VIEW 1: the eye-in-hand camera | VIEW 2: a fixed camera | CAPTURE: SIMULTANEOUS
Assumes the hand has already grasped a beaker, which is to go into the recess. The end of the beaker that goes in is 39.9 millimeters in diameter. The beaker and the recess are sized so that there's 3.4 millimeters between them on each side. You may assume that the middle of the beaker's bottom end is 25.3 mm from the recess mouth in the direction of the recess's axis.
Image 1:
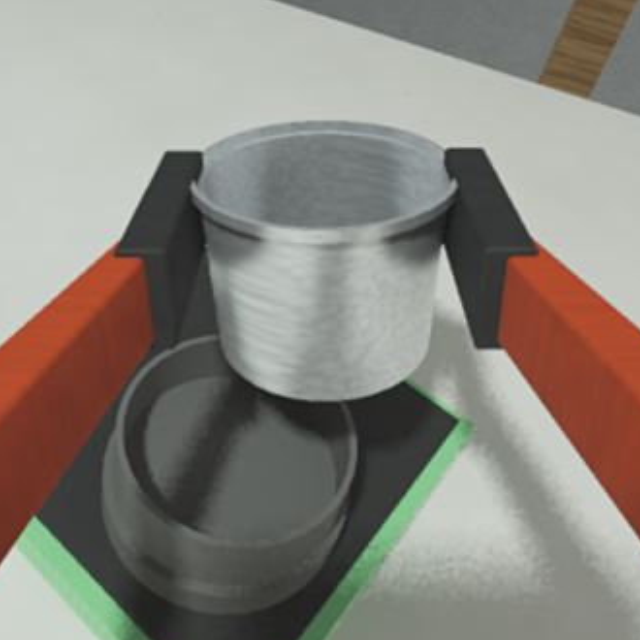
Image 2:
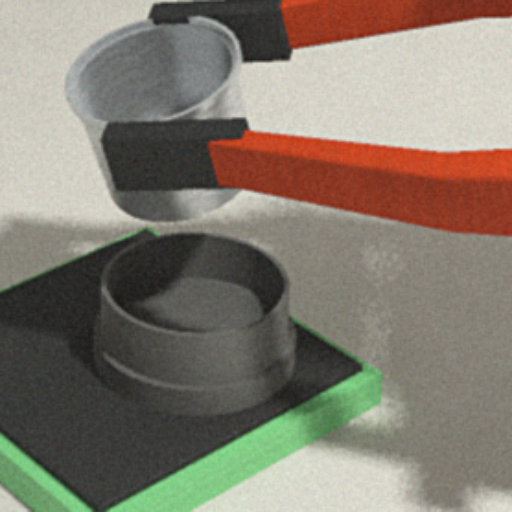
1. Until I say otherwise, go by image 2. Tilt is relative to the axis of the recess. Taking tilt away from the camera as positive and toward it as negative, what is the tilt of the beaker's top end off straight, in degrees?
-10°
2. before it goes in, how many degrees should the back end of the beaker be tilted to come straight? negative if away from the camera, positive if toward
-10°
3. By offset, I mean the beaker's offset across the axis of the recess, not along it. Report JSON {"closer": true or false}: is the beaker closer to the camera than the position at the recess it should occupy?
{"closer": false}
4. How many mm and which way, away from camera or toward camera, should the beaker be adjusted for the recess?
13.2 mm toward the camera.
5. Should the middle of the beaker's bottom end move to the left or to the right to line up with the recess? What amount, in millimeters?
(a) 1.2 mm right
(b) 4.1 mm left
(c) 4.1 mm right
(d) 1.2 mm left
c
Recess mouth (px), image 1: [239, 427]
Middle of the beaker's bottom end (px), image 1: [324, 329]
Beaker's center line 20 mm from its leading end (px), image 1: [323, 238]
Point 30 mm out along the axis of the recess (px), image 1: [264, 329]
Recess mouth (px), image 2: [195, 281]
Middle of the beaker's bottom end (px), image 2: [181, 170]
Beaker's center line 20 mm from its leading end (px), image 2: [164, 111]
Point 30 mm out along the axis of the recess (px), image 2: [197, 180]
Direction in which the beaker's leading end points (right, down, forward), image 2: [0.23, 0.85, 0.47]
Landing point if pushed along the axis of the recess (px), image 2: [180, 254]
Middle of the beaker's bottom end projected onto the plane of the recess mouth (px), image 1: [298, 408]
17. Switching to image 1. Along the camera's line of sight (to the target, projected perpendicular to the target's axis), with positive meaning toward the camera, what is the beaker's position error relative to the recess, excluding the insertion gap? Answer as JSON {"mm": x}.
{"mm": -8.8}
